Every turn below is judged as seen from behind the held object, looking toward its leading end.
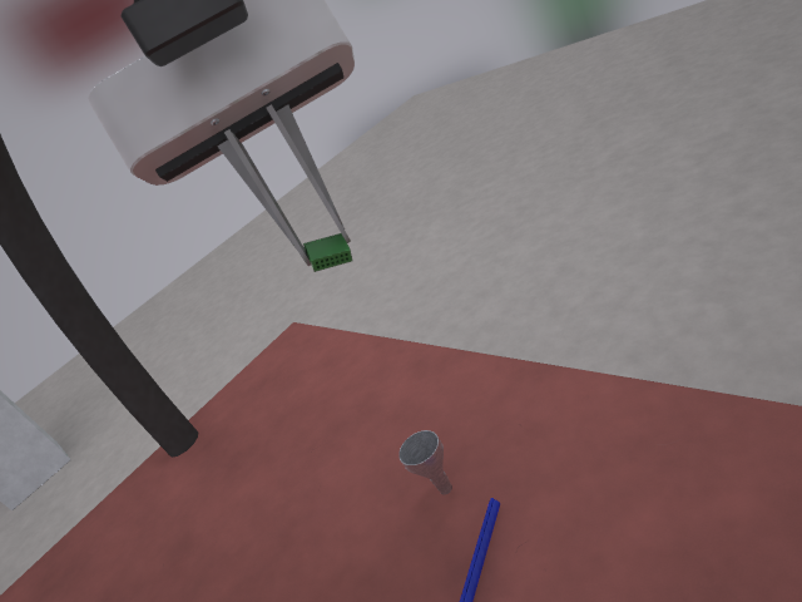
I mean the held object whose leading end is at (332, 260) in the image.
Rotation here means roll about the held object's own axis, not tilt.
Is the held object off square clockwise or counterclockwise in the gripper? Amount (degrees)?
Counterclockwise, 17 deg
